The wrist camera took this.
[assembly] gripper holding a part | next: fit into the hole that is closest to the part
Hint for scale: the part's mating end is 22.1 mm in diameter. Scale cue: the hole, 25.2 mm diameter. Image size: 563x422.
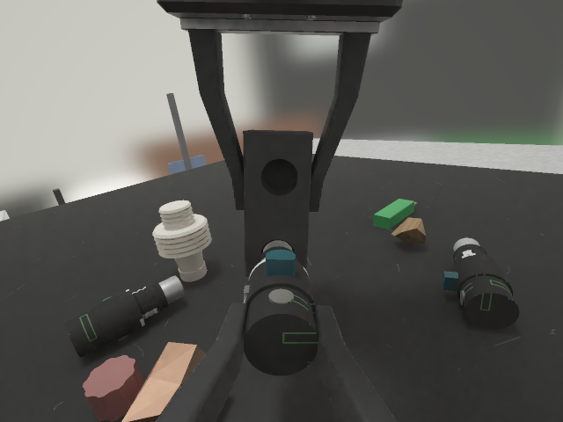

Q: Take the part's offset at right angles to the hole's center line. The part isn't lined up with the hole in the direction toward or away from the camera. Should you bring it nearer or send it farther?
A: Farther

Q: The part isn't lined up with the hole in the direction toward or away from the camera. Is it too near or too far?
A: Too near

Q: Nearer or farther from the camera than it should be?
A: nearer

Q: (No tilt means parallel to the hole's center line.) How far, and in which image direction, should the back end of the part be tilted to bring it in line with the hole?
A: 2° to the left
